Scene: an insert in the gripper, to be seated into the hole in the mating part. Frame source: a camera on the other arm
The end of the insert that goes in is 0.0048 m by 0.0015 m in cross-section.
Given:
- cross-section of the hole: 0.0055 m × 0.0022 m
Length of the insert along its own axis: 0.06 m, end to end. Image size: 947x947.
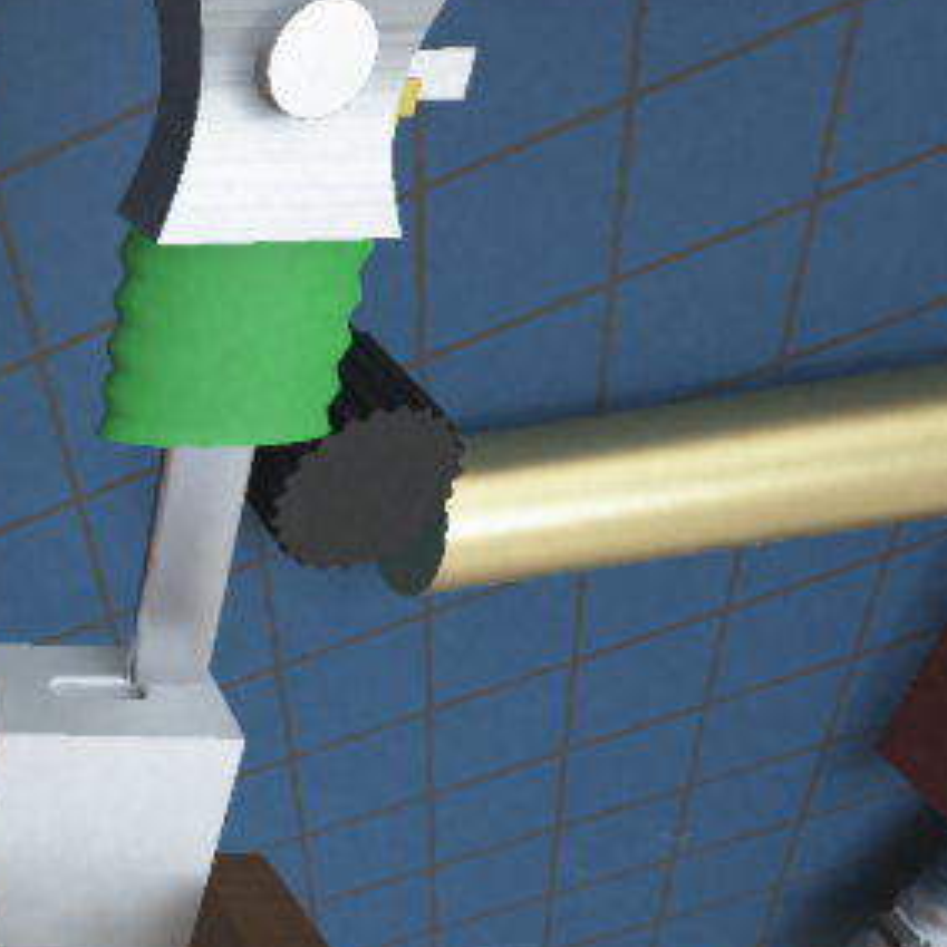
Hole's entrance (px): [99, 688]
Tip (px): [165, 678]
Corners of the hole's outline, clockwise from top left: [51, 679], [141, 680], [148, 698], [56, 696]
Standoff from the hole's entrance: 0.2 mm
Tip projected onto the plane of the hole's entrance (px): [164, 681]
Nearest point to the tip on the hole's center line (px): [99, 685]
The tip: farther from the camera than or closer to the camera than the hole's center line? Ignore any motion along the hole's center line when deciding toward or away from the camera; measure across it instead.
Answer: Farther
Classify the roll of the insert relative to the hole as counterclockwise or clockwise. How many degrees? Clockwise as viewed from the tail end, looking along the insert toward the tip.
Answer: 2 degrees counterclockwise
